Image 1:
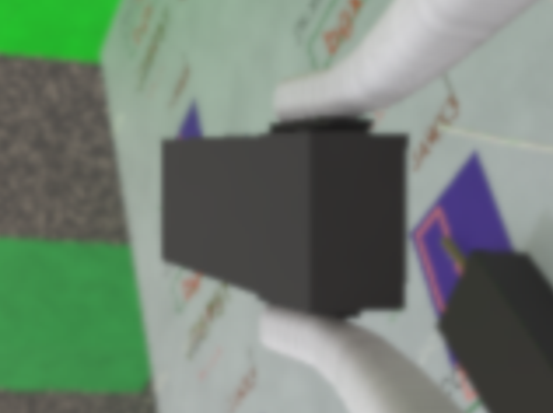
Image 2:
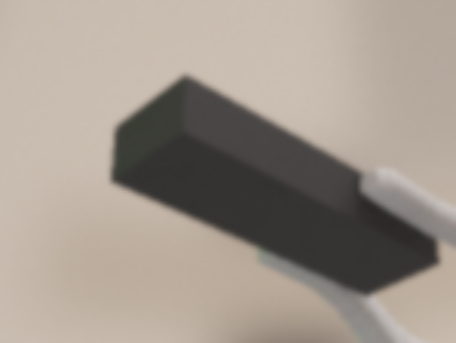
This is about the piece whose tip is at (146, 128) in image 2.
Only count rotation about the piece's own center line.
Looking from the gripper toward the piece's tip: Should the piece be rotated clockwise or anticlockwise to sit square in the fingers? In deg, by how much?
clockwise, 4°
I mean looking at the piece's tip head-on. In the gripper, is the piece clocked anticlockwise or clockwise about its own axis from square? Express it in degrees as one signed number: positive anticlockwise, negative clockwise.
-4
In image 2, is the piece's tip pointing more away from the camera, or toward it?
toward
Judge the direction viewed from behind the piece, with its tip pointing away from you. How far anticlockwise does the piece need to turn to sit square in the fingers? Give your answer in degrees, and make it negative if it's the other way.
-4
